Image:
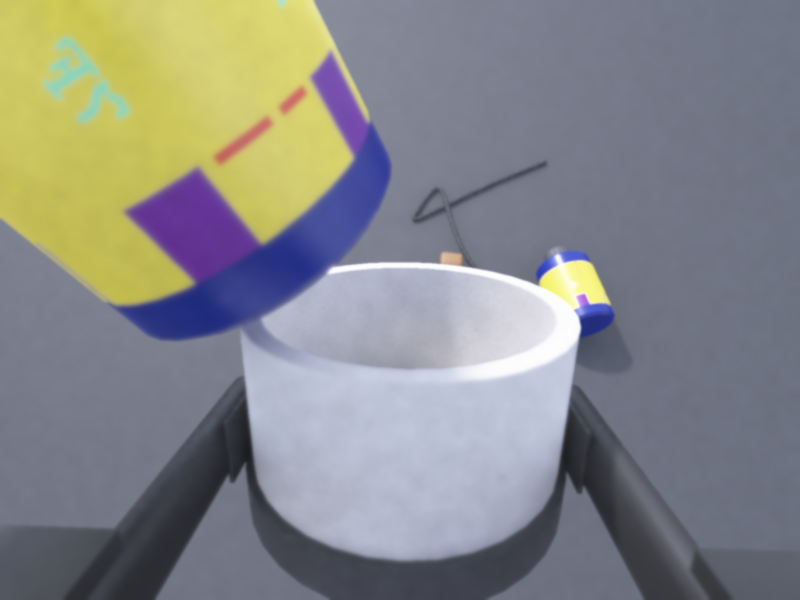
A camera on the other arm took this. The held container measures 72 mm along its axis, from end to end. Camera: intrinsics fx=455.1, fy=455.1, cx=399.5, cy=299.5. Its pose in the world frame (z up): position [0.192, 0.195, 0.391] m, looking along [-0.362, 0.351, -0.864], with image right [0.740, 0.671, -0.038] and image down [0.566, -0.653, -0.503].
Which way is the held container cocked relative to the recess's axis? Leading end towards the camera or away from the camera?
Away
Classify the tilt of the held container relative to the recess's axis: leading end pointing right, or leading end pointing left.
Right
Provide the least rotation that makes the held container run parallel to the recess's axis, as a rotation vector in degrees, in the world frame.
[-31, -1, -16]
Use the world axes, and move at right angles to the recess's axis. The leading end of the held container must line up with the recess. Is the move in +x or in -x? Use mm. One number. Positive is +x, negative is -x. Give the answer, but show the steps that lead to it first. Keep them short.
Move right ≈ 22.4 mm, along [0.67, 0.73, -0.13]
Move away from the camera ≈ -1.1 mm, along [-0.62, 0.45, -0.64]
x: 22.4 × 0.67 + -1.1 × -0.62 = 15.7 mm
=> 15.7
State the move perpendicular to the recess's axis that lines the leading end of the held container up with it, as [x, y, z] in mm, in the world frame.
[15.7, 15.8, -2.3]
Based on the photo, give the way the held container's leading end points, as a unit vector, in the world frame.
[0.45, 0.06, -0.89]
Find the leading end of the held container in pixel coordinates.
(267, 234)
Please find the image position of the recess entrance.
(408, 303)
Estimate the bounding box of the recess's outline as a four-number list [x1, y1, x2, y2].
[261, 266, 556, 369]
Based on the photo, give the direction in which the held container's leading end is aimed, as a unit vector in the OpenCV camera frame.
[0.41, 0.66, 0.63]
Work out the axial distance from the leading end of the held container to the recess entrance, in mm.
11.6
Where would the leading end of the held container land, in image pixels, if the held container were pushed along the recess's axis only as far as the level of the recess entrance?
(273, 304)
